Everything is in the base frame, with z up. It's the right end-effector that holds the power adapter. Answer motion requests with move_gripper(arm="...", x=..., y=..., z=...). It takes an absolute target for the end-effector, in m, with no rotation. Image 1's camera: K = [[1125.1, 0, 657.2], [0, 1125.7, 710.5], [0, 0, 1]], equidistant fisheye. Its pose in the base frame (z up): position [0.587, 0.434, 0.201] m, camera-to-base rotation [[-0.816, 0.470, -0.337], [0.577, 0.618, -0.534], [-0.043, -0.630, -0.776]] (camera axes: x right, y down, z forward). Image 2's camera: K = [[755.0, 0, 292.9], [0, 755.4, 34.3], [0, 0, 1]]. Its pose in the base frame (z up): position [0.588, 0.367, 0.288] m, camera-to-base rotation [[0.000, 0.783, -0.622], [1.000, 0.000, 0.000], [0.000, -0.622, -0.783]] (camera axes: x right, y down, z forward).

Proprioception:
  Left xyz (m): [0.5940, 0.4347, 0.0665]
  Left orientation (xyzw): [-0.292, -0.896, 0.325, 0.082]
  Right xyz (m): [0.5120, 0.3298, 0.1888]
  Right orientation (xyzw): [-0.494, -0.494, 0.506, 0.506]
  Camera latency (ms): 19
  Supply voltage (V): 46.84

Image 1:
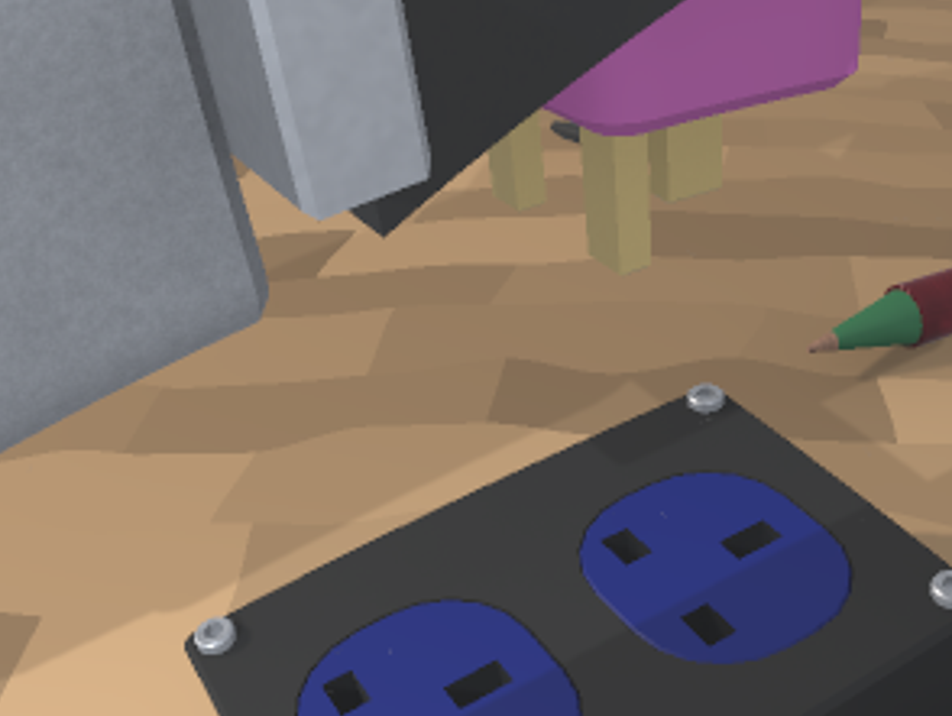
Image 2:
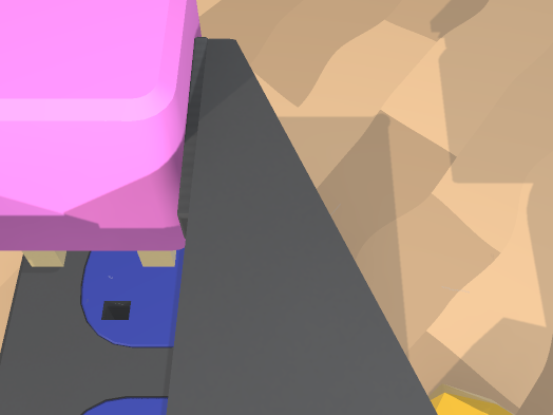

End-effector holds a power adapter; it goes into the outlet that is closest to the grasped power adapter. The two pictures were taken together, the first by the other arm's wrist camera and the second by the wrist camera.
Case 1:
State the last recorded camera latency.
19 ms

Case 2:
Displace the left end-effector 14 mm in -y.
move_gripper(arm="left", x=0.5940, y=0.4207, z=0.0665)

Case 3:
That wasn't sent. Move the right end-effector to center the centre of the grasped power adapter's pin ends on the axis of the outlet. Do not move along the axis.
move_gripper(arm="right", x=0.5008, y=0.3295, z=0.1888)
